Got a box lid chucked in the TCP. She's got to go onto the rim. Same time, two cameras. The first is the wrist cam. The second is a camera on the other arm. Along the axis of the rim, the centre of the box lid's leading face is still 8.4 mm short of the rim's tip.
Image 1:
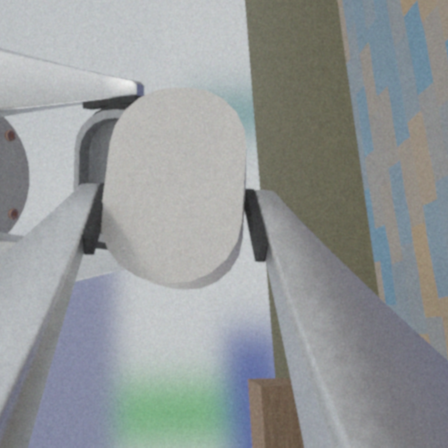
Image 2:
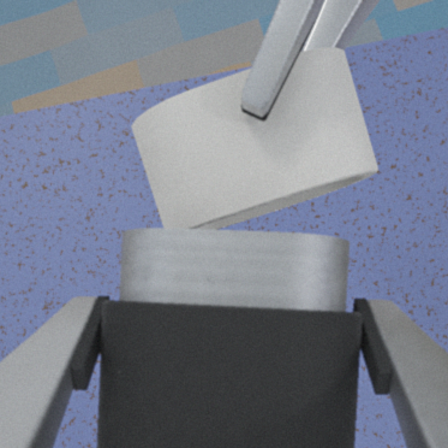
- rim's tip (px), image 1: (116, 177)
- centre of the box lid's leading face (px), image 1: (186, 205)
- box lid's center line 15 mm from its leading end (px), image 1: (177, 189)
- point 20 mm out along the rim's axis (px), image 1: (98, 183)
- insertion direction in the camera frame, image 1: [0.11, -0.11, 0.99]
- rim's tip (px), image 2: (235, 239)
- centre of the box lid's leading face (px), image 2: (270, 207)
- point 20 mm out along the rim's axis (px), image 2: (241, 114)
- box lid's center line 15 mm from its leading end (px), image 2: (247, 131)
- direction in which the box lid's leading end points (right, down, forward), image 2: [0.30, 0.95, 0.08]
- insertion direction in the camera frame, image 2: [-0.05, 1.00, 0.03]
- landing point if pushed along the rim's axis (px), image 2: (268, 251)
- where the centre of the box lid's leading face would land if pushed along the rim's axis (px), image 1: (187, 201)

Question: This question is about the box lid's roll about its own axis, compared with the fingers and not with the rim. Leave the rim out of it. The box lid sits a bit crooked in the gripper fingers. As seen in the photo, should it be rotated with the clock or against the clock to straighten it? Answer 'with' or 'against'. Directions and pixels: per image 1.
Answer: against

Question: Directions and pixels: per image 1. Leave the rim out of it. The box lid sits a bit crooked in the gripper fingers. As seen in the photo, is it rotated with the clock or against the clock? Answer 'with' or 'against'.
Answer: with

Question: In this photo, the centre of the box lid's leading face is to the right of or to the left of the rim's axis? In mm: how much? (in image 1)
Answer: 19 mm right

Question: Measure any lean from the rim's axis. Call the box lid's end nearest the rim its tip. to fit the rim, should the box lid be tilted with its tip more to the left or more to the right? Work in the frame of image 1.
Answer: left

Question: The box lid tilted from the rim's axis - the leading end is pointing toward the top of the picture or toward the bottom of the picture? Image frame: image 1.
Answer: down

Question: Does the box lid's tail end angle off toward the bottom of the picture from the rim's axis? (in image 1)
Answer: no

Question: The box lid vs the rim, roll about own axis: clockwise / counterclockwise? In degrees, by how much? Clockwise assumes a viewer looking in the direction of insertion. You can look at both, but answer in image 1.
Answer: 0°

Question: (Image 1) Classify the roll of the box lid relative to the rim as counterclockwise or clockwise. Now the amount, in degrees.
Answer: 0°

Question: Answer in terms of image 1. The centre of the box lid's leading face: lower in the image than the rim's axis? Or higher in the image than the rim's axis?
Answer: lower

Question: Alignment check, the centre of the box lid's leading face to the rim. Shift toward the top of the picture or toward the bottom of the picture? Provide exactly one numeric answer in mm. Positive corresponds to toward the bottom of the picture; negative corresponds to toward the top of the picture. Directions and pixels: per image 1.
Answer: -6

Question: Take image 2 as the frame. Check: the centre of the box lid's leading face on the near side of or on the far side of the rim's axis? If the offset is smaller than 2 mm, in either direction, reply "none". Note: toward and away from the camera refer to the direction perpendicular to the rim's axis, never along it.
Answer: far side

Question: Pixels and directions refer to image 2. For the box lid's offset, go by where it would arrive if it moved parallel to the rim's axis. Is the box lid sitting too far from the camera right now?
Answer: Yes
